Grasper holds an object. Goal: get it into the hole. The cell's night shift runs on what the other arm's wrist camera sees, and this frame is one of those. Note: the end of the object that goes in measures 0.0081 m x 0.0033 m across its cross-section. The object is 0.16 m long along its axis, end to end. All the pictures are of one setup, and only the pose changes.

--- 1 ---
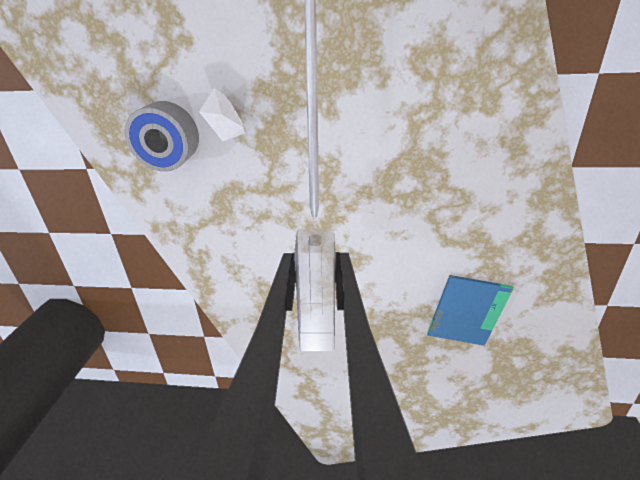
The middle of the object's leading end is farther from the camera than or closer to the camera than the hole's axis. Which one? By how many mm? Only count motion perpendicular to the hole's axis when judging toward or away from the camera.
0.0 mm
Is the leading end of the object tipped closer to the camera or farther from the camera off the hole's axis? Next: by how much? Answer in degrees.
0°
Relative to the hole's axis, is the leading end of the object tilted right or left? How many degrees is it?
0°

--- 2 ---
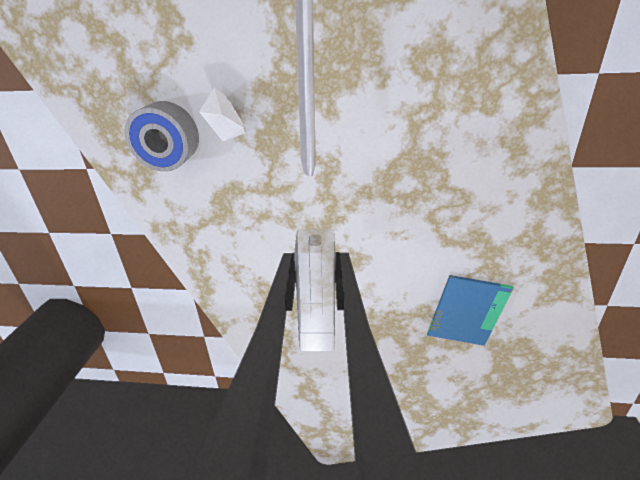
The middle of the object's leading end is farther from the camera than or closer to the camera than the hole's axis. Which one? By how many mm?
closer, 0.2 mm
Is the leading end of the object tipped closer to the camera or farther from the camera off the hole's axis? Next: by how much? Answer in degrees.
0°
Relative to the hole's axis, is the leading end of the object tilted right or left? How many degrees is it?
0°

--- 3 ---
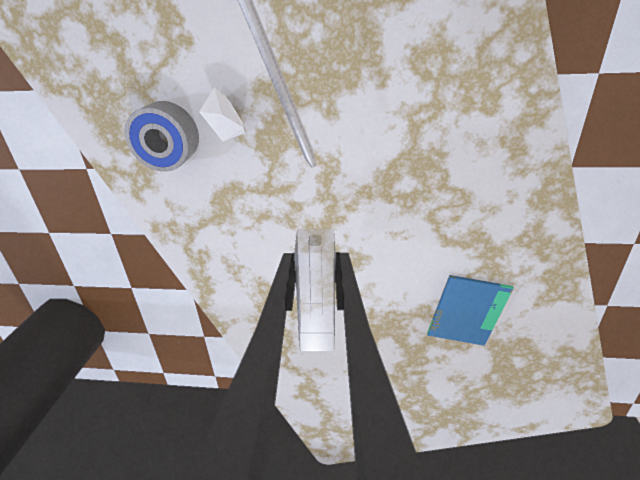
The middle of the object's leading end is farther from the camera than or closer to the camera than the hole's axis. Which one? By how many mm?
0.0 mm
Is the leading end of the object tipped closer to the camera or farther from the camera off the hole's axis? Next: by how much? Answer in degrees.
farther, 6°
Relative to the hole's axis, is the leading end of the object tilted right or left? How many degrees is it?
right, 20°

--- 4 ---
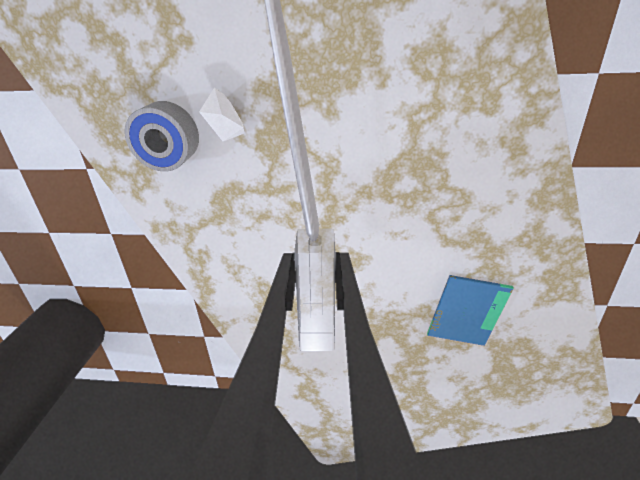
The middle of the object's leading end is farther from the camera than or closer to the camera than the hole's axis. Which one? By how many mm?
closer, 1.6 mm
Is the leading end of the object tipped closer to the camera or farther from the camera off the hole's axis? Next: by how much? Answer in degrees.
0°
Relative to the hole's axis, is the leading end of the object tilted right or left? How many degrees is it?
right, 8°
